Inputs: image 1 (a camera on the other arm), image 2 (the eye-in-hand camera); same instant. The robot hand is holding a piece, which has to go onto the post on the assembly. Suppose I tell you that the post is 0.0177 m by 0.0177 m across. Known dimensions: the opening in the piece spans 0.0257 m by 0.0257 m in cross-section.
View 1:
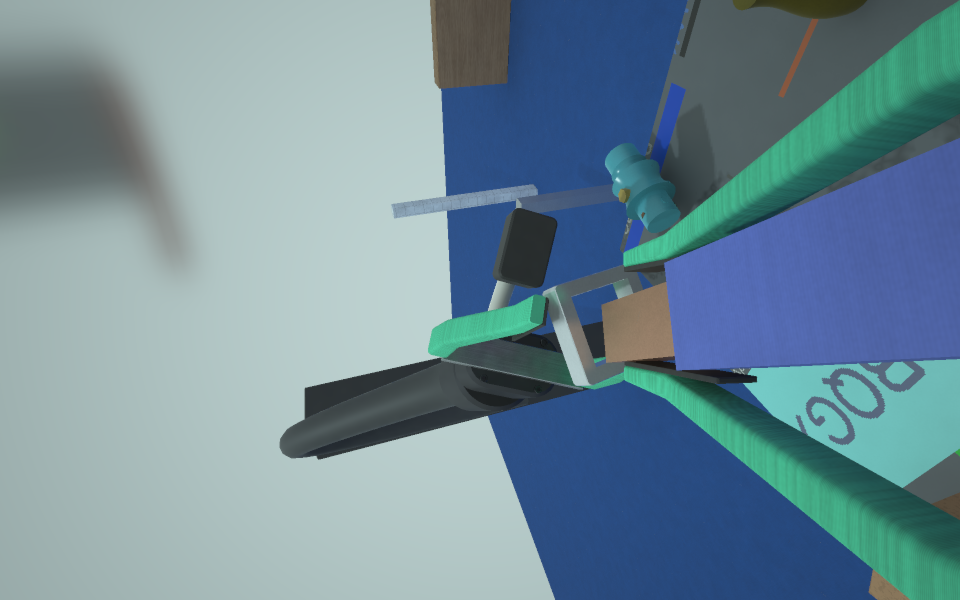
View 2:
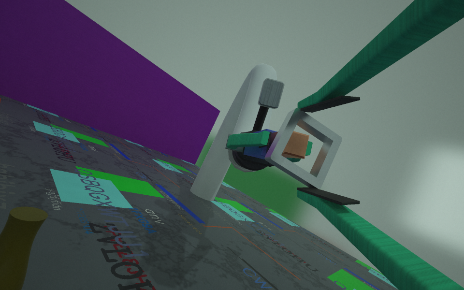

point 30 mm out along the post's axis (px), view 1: (583,342)
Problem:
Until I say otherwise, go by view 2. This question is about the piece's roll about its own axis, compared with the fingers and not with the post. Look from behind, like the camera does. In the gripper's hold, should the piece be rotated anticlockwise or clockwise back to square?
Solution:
It should be rotated anticlockwise by 31 degrees.
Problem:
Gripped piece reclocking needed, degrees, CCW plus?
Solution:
+31°
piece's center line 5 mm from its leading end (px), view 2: (304,148)
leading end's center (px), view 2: (299,149)
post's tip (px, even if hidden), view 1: (627,333)
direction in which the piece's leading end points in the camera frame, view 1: [0.32, -0.19, -0.93]
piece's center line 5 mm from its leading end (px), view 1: (604,322)
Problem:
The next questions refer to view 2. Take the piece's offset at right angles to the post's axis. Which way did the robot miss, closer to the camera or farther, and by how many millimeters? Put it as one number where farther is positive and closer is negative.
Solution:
-7.8 mm
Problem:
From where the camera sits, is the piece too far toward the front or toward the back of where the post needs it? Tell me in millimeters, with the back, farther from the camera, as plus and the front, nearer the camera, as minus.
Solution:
-7.8 mm
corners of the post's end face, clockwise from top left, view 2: (289,131), (308,136), (304,156), (285,151)
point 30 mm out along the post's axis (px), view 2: (322,142)
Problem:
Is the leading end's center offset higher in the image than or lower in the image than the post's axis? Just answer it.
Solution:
lower
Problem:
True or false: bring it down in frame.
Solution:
False
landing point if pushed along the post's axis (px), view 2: (287,149)
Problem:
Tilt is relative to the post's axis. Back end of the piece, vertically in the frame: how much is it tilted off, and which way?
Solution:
5°, up
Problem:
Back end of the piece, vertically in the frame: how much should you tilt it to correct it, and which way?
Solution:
5°, down
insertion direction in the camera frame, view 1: [0.23, -0.19, -0.95]
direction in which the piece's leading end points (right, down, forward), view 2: [-0.23, 0.12, 0.97]
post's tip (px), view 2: (297,144)
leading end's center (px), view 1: (612,320)
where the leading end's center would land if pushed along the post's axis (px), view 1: (640,313)
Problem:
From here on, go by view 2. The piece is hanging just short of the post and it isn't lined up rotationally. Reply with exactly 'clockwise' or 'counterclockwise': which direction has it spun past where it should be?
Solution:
clockwise
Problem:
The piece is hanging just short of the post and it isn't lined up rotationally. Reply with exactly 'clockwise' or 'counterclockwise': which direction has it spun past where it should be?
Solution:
clockwise
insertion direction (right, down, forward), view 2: [-0.20, 0.03, 0.98]
